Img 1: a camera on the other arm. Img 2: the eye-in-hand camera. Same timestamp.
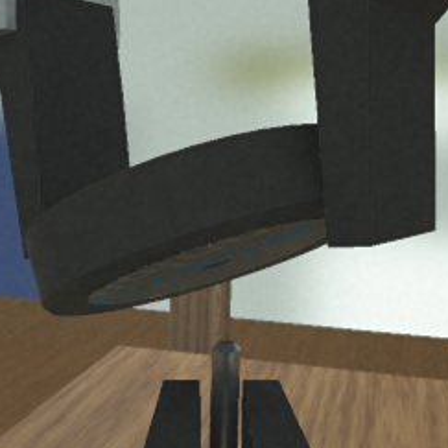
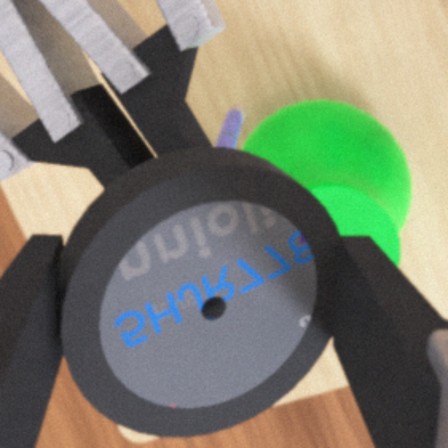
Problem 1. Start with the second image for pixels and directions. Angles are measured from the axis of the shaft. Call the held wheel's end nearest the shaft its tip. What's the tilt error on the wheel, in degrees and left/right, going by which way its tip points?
27° left
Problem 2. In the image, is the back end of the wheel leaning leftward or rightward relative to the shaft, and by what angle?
Rightward, 27°
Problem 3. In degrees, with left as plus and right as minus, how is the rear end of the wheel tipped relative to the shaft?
-27°
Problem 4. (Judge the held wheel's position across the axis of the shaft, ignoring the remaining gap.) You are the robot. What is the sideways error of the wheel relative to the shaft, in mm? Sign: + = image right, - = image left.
+2.1 mm
